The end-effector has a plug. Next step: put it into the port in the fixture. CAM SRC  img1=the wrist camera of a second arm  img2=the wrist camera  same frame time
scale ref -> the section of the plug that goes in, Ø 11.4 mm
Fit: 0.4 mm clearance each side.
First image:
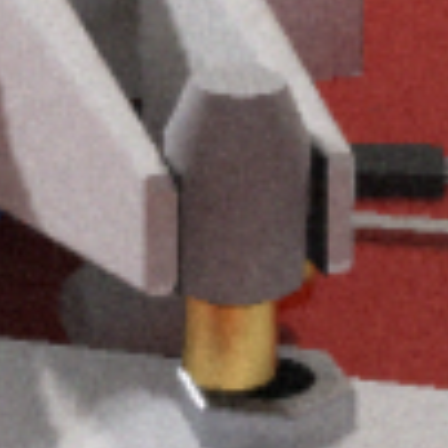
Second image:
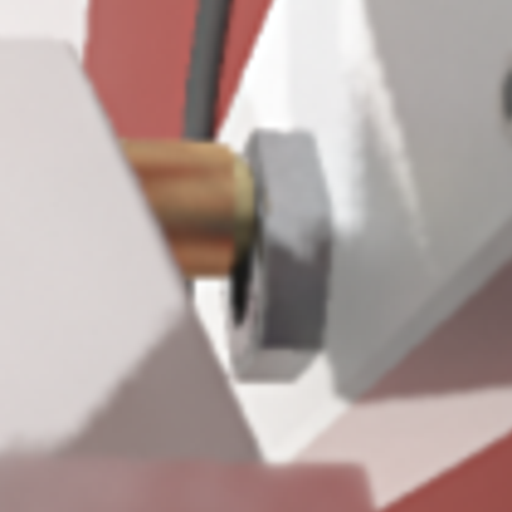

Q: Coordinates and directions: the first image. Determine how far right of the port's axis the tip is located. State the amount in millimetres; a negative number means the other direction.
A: -5
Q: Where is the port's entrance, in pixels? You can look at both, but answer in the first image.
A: x=266, y=377
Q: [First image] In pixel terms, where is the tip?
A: x=228, y=380
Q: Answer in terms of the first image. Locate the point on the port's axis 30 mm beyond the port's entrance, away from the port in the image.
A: x=267, y=143
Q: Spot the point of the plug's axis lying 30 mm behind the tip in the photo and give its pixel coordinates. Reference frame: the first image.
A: x=236, y=146
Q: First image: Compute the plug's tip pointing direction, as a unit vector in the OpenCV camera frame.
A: [-0.01, 0.94, 0.33]
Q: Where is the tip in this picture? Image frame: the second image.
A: x=246, y=212
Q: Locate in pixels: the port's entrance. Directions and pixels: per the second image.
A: x=241, y=257
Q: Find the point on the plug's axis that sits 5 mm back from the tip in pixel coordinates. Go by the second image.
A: x=187, y=210
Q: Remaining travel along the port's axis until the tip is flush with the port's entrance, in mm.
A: 0 mm
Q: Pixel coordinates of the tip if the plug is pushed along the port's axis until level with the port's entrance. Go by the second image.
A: x=249, y=212
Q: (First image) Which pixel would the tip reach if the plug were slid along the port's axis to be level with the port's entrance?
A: x=228, y=382
